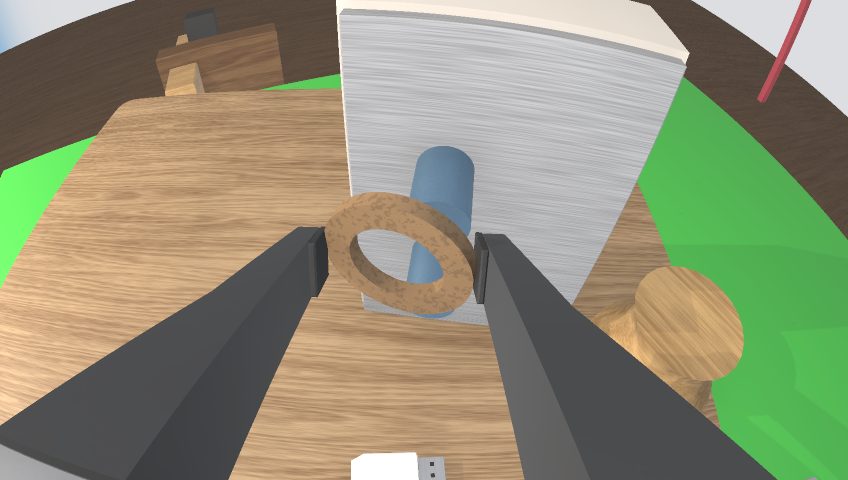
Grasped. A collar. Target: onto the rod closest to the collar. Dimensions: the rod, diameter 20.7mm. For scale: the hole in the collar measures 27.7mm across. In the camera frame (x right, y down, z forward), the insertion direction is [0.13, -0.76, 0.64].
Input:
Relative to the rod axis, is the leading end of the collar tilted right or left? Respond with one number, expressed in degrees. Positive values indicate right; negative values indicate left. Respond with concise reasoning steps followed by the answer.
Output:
Leading end at [402, 251]
10 mm back along its center line: [389, 278]
If it were straight, that would be at [396, 280]
The difference has a component of 7.6 px left
At about 3.74 px/mm, that's 7.6 / 3.74 = 2.0 mm
Its rear end leans asin(2.0 / 10) = 12° that way, so its leading end points right
So: 12
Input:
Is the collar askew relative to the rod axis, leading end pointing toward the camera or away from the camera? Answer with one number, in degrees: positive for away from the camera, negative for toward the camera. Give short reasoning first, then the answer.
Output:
If it were straight, the collar would be seen about 52° from end-on
It's seen about 53° from end-on
Its rear end leans 53 - 52 = 1° away from the camera, so its leading end points toward the camera
So: -1
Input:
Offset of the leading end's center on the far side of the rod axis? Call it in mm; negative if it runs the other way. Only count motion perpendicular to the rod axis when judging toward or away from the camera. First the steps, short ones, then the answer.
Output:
Leading end at [402, 251], rod at [437, 225]
Gap along the axis ≈ 15.9 mm
Pushed straight on, it lands at [410, 211]
Its miss has a component of 9.3 px toward the camera
Scale that way ≈ 2.22 px/mm
Offset = 9.3 / 2.22 = 4.2 mm
So: -4.2
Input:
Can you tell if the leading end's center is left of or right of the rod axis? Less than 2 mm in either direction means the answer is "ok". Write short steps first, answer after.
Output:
Leading end at [402, 251], rod at [437, 225]
Gap along the axis ≈ 15.9 mm
Pushed straight on, it lands at [410, 211]
Its miss has a component of 29.5 px left
Scale that way ≈ 3.26 px/mm
Offset = 29.5 / 3.26 = 9.0 mm
So: left
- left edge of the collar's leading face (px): [332, 227]
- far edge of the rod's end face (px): [433, 246]
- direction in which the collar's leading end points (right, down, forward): [0.33, -0.71, 0.62]
